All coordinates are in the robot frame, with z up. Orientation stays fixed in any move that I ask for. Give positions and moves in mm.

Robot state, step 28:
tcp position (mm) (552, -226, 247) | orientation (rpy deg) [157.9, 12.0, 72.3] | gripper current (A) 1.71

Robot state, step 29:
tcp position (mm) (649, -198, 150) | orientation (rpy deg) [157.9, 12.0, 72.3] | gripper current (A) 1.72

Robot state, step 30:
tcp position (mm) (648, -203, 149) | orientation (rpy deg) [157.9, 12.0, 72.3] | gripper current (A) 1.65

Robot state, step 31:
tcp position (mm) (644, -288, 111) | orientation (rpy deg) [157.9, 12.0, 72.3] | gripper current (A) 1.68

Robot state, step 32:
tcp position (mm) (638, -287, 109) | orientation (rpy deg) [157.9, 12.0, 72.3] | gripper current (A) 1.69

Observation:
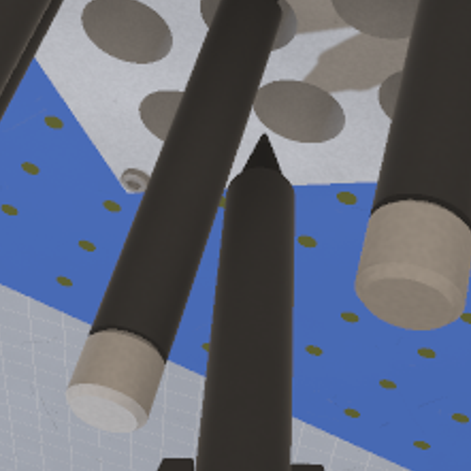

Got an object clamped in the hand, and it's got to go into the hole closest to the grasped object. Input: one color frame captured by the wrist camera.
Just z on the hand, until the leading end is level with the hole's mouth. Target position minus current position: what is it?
(0, 0, -9)

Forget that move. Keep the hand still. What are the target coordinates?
(638, -287, 109)

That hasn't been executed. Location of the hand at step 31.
(644, -288, 111)
